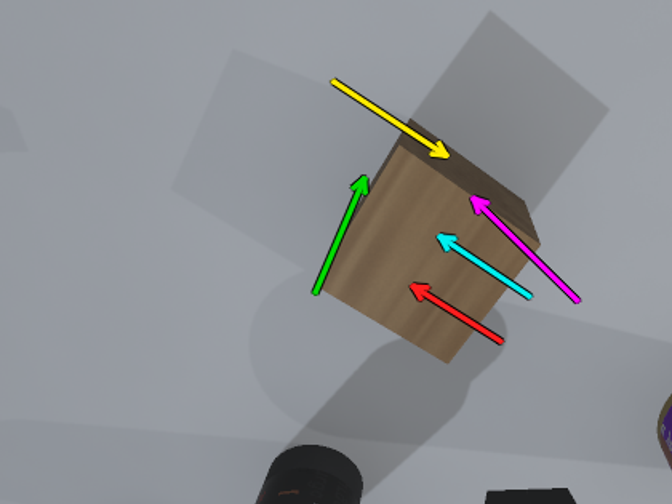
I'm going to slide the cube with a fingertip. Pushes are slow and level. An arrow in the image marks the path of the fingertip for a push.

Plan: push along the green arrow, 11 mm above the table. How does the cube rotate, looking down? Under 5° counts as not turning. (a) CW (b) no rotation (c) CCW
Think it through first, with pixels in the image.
The push goes from (315, 292) to (364, 178).
In the image, it goes mostly up.
The center of mass is at (428, 239). Projected to the push's height, it's at (430, 228).
The push's line passes left of the center of mass.
Pushing up, left of the center of mass, turns it clockwise.
Answer: a
